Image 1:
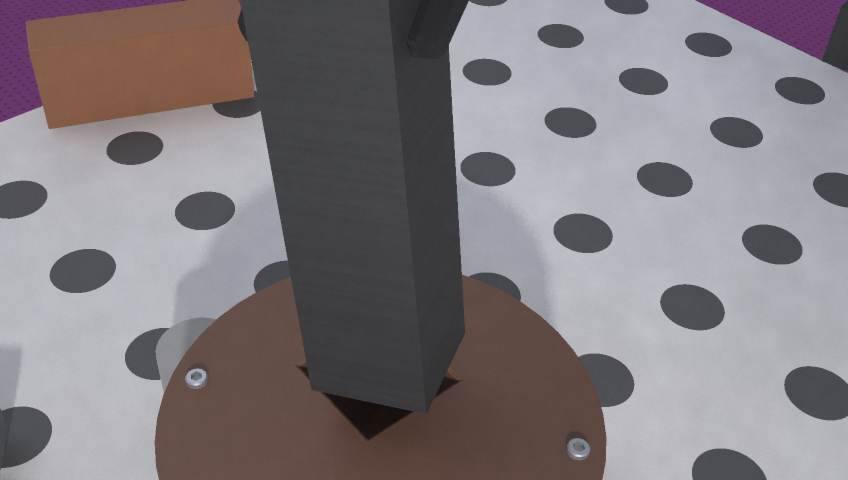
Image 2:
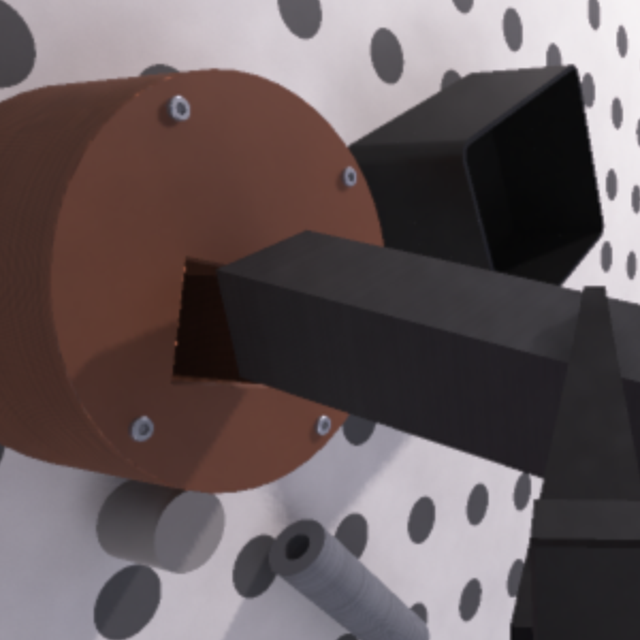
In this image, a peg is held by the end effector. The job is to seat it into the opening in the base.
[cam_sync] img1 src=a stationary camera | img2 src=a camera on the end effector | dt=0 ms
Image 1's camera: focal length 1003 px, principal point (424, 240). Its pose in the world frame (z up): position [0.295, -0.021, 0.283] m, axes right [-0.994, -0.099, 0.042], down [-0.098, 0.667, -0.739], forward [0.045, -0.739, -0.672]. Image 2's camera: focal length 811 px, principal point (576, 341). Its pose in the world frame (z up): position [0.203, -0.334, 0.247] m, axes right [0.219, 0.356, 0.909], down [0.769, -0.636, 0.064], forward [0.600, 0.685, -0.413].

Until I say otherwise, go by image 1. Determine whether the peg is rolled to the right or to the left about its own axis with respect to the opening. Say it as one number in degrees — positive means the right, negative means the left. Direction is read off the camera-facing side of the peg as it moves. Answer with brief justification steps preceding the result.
Across its tip, its midline runs from (335, 350) to (446, 371)
Matched to the opening, that would run from (354, 332) to (428, 391)
So it's rolled about 30° to the right
Answer: 30
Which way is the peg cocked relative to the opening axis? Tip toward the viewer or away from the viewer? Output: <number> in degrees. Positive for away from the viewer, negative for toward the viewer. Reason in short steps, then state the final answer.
Tip at (390, 360)
50 mm back along its center line: (372, 208)
If it were straight, that would be at (394, 223)
The difference has a component of 16.2 px away from the viewer
At about 2.71 px/mm, that's 16.2 / 2.71 = 6.0 mm
Its back end leans asin(6.0 / 50) = 7° that way, so its tip points toward the viewer
Answer: -7
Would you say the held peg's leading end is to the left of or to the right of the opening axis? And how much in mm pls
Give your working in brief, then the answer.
Tip at (390, 360), opening at (378, 371)
Gap along the axis ≈ 13.7 mm
Pushed straight in, it lands at (389, 392)
Its miss has a component of 11.5 px to the right
Scale that way ≈ 3.51 px/mm
Offset = 11.5 / 3.51 = 3.3 mm
Answer: Right, 3.3 mm
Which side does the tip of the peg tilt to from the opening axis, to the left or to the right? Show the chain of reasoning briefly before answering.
Tip at (390, 360)
50 mm back along its center line: (372, 208)
If it were straight, that would be at (394, 223)
The difference has a component of 22.3 px to the left
At about 4.14 px/mm, that's 22.3 / 4.14 = 5.4 mm
Its back end leans asin(5.4 / 50) = 6° that way, so its tip points to the right
Answer: Right
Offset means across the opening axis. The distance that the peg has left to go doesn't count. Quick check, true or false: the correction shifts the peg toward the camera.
False
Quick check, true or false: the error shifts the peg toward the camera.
True
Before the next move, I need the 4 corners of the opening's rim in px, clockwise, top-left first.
(298, 364), (387, 313), (458, 379), (368, 437)
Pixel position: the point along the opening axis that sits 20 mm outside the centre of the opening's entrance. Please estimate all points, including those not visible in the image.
(379, 324)
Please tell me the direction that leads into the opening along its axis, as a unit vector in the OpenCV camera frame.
[-0.04, 0.74, 0.67]
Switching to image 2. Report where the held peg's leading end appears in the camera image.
(274, 301)
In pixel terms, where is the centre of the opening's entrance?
(229, 326)
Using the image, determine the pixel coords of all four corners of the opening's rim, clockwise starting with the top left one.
(187, 260), (277, 278), (266, 384), (174, 380)
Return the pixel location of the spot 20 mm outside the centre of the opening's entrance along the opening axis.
(282, 330)
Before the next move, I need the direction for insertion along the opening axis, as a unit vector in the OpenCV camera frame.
[-0.91, -0.06, 0.41]
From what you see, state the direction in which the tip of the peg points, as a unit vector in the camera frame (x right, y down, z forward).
[-0.89, -0.22, 0.41]
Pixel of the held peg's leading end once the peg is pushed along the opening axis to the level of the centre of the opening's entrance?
(238, 299)
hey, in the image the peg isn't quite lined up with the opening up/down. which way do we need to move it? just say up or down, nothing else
down
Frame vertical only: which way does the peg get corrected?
Toward the bottom
